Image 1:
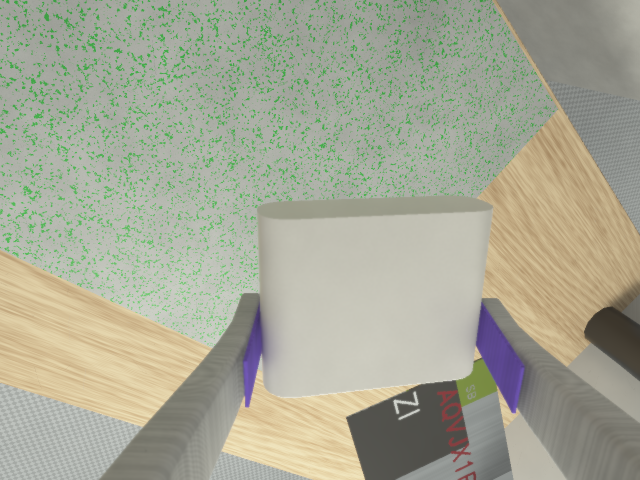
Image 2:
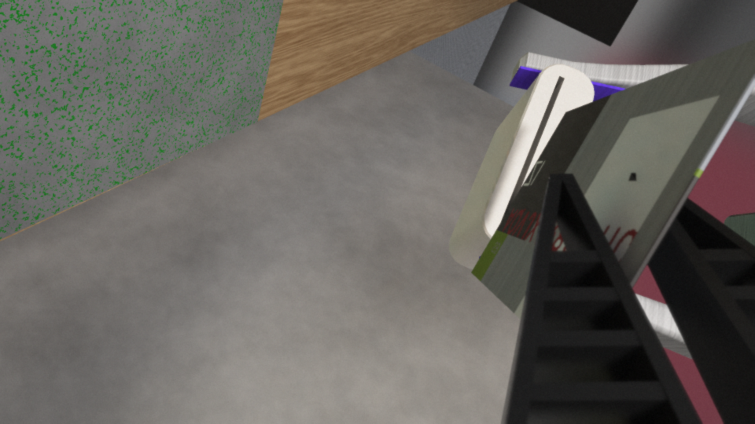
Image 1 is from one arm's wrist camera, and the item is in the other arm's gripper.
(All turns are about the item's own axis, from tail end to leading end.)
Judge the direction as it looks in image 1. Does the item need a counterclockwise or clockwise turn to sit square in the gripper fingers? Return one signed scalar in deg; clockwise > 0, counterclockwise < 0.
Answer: 30
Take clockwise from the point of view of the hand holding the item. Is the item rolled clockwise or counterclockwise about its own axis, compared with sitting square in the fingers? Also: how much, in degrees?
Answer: clockwise, 30 degrees
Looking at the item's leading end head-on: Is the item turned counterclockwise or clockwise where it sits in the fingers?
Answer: counterclockwise
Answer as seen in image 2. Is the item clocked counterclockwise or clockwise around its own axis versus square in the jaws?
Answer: clockwise
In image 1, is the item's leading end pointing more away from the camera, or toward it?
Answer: toward
